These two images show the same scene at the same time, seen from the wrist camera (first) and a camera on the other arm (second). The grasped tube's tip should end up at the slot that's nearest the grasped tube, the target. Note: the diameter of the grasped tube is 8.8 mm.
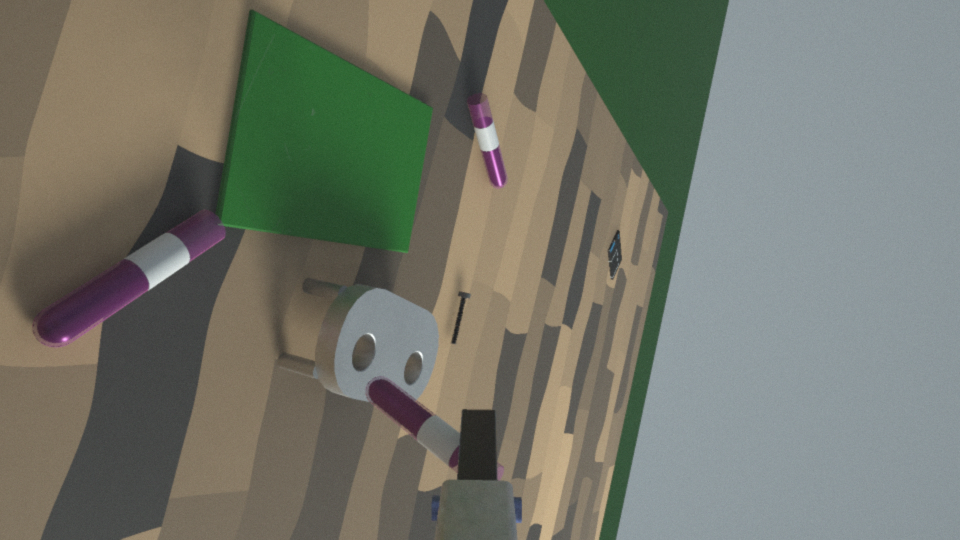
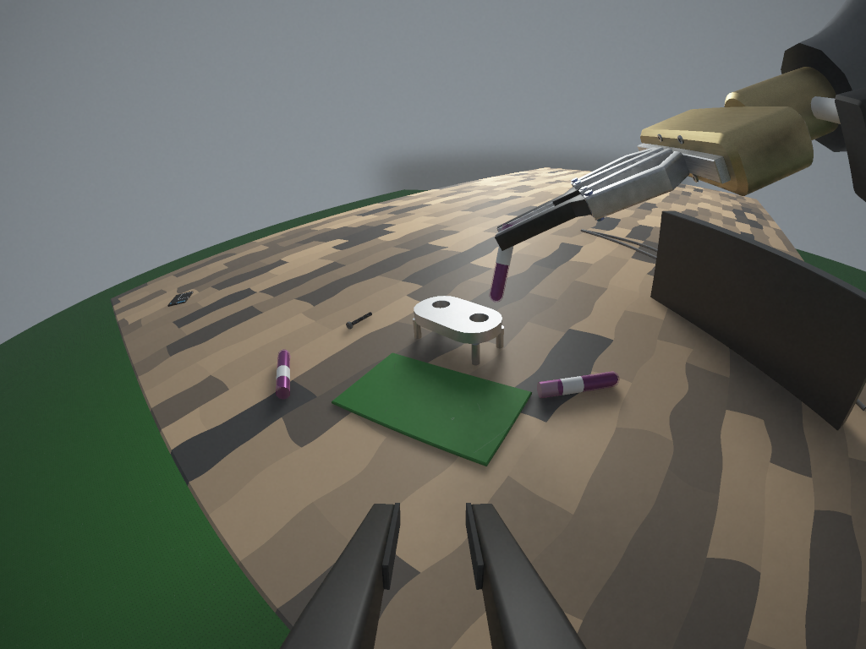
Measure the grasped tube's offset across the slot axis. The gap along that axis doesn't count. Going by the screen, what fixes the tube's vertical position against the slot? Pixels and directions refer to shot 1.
Bring it higher
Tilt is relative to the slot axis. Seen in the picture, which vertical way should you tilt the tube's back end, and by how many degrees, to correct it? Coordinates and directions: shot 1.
Up, 18°
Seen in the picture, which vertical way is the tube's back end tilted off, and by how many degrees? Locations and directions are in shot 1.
Down, 18°
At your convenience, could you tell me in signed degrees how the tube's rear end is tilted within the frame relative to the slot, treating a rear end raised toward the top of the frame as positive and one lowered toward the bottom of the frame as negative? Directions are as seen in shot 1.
-18°
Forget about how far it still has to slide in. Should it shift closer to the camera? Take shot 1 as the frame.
No
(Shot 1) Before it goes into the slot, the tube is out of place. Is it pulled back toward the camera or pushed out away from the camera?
Pulled back
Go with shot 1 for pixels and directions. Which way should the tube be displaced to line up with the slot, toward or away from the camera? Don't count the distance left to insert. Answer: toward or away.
away
